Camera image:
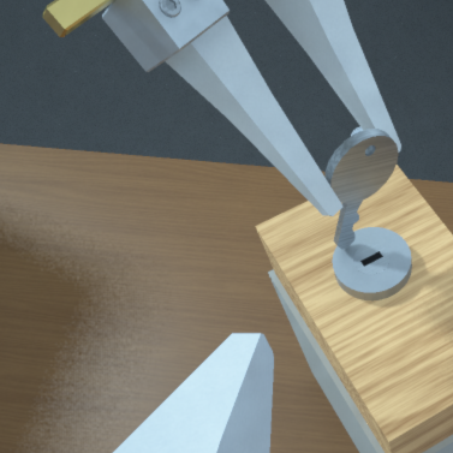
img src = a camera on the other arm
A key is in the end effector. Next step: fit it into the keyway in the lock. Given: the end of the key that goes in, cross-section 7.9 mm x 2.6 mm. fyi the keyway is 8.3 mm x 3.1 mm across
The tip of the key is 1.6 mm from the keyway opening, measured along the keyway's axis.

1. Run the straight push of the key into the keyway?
Not yet. Tilt the key's back end 19.0 deg left and 7.2 deg to the near side, pivoting on its lower end. Twist it 5.0 deg clockwise, as seen from its back end. Shift the key 9.8 mm right and 6.9 mm to the near side. Then slide it straight in.
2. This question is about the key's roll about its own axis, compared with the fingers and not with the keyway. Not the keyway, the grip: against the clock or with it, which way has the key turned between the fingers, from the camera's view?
with
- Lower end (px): [342, 246]
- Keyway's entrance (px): [371, 258]
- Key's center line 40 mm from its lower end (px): [364, 158]
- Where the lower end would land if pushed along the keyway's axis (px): [343, 248]
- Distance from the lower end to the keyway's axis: 11.9 mm
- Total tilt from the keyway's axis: 20.3 deg
